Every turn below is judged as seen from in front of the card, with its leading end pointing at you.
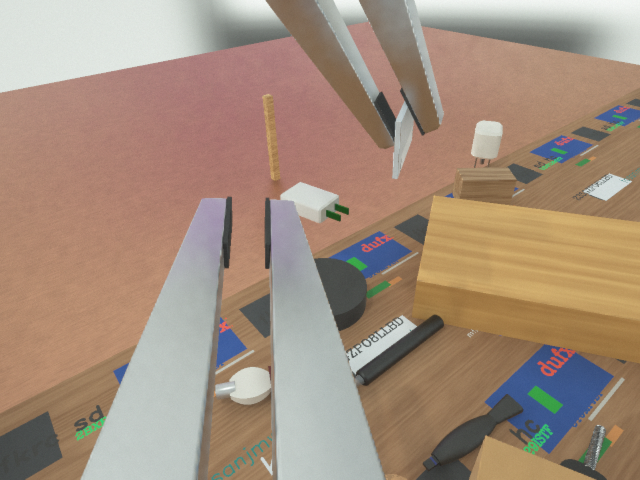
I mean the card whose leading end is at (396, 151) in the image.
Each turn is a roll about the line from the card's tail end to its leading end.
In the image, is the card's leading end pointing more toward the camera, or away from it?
toward
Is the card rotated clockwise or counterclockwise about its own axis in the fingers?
clockwise
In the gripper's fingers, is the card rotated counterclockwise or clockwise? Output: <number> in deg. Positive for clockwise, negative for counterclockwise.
+30
